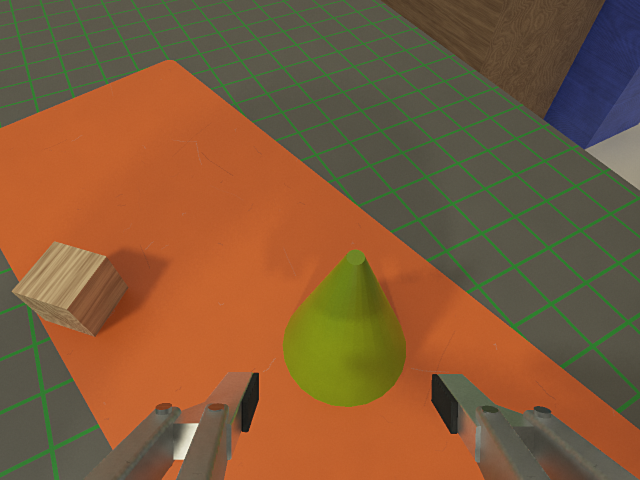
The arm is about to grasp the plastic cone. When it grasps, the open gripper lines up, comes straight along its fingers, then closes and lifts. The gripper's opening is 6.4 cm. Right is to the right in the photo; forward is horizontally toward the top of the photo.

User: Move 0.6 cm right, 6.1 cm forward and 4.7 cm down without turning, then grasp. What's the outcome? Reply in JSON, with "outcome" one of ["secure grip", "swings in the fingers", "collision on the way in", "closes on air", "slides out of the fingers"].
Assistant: {"outcome": "secure grip"}
